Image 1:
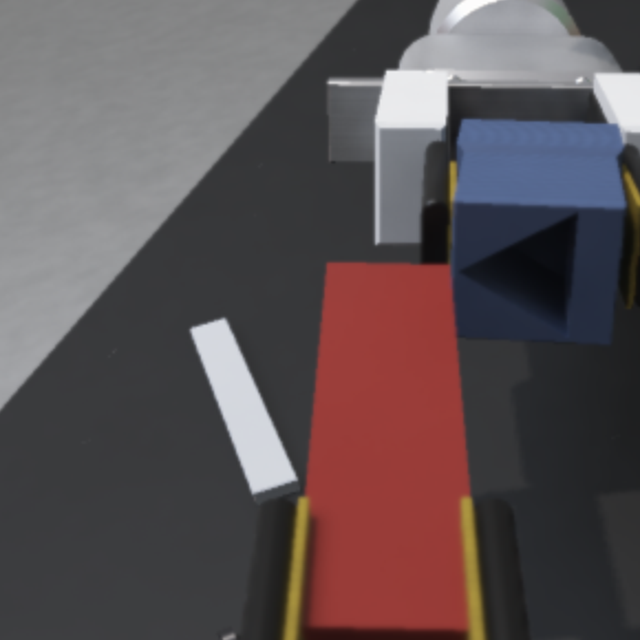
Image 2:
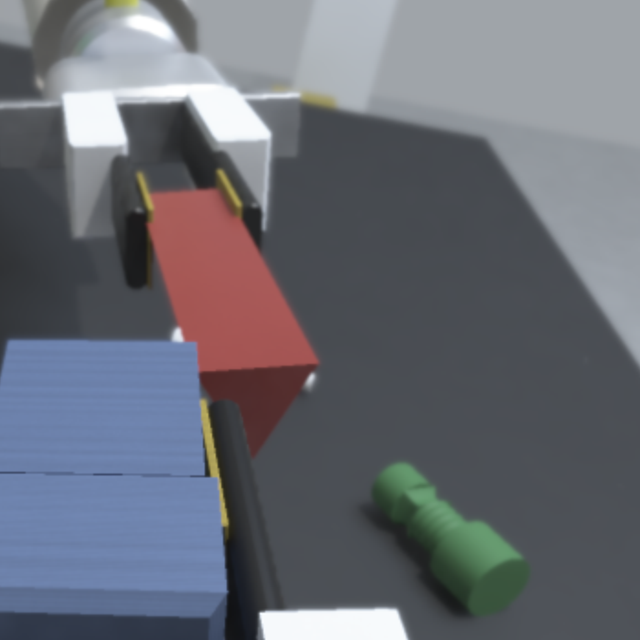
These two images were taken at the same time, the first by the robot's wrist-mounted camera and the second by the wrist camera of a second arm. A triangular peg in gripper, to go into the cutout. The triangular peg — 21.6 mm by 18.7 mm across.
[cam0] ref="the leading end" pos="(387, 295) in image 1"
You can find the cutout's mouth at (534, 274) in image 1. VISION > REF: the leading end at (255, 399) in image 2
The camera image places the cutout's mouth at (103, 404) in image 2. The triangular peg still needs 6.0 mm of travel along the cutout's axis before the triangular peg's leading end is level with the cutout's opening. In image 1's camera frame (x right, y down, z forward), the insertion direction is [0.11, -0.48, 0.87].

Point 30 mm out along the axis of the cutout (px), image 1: (533, 340)
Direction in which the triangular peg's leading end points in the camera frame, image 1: [0.00, -0.58, 0.81]
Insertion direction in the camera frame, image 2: [-0.06, 0.56, -0.83]
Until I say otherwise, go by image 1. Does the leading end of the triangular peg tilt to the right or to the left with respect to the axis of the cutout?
Left
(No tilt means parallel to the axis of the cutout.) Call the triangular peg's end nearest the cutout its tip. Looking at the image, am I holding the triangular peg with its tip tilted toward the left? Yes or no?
Yes
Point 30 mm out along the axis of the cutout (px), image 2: (109, 310)
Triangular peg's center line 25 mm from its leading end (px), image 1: (387, 367)
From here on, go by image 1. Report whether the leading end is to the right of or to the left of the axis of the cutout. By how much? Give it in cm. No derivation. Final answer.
2.55 cm left
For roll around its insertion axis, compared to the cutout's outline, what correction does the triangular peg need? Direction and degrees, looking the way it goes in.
Counterclockwise 32°
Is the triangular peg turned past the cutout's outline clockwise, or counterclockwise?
clockwise
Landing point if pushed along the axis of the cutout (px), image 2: (258, 421)
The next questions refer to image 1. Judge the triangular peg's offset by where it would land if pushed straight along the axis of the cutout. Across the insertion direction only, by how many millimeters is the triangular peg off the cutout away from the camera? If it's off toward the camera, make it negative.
+6.0 mm
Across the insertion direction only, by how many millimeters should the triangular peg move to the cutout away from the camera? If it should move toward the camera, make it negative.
-6.0 mm
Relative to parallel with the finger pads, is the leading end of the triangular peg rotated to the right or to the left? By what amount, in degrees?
0°
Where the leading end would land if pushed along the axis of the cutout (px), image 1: (391, 283)
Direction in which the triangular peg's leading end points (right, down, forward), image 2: [0.05, 0.46, -0.89]
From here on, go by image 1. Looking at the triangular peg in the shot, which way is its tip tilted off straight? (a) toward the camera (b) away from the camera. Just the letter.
a
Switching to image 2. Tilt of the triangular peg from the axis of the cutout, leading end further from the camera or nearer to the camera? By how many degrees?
6° nearer
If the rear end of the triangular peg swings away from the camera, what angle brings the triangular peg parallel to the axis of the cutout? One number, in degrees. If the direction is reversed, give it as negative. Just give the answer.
-6
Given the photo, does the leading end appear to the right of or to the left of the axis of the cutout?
Right
